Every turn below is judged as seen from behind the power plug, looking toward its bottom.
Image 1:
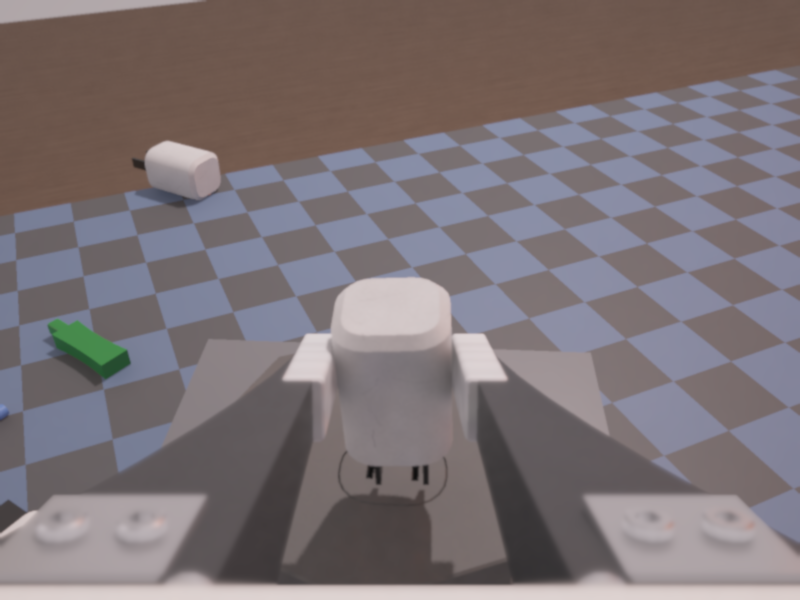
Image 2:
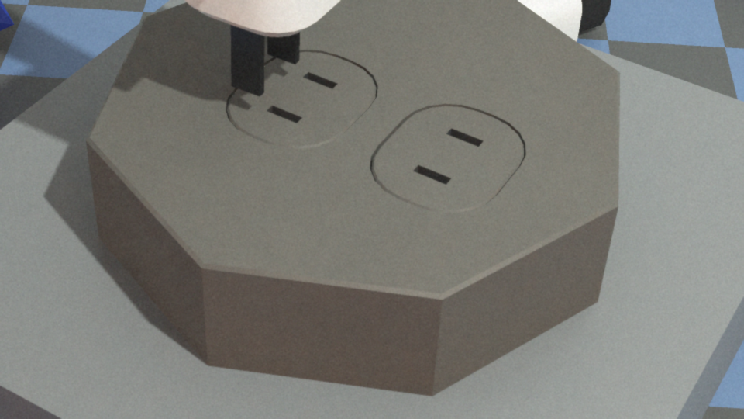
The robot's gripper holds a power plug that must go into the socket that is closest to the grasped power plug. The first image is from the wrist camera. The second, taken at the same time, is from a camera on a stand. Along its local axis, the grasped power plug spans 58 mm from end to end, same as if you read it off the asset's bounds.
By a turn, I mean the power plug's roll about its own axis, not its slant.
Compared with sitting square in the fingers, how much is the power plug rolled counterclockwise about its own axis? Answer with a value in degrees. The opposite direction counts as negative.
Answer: -2.1

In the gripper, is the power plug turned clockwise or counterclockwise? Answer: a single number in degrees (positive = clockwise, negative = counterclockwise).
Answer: 2.1

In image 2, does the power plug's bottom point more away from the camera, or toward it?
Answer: Away
